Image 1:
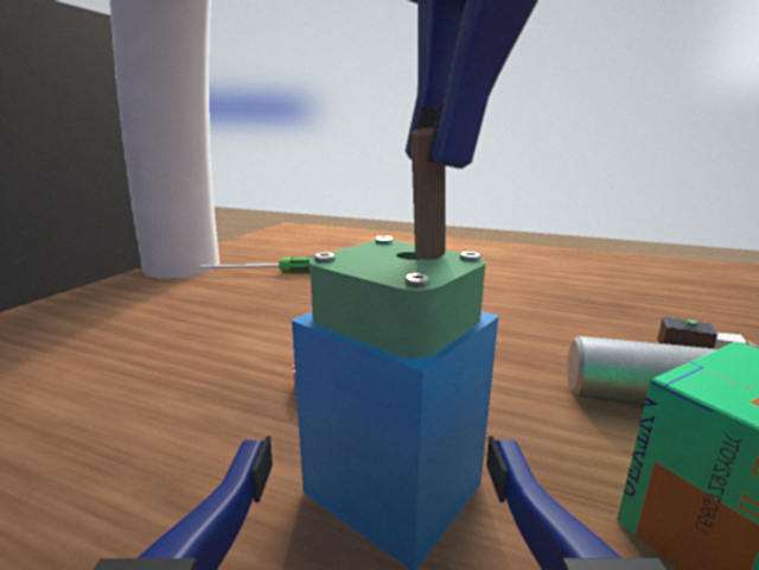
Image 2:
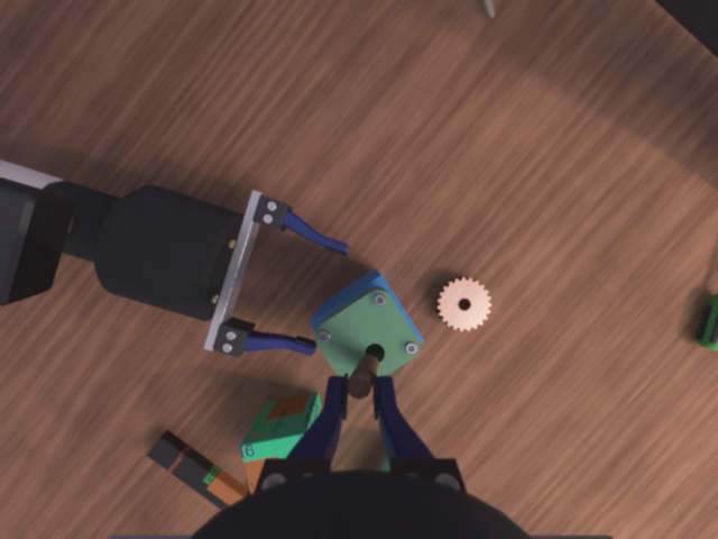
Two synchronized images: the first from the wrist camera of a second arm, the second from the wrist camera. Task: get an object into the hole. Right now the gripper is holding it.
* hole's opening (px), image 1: (411, 255)
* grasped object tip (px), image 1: (430, 253)
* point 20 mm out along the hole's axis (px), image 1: (414, 191)
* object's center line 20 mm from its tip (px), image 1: (429, 191)
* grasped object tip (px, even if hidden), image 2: (369, 364)
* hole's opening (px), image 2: (374, 353)
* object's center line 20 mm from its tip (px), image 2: (364, 374)
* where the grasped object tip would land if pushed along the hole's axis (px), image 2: (369, 363)
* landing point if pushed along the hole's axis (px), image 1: (430, 256)
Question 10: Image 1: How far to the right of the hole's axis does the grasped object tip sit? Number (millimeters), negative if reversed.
+5.7
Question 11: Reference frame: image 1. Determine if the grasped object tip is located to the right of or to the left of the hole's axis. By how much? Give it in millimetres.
5.7 mm right
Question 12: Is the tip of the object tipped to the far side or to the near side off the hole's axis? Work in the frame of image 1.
far side
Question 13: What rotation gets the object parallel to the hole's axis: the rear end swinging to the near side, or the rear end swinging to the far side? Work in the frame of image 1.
far side
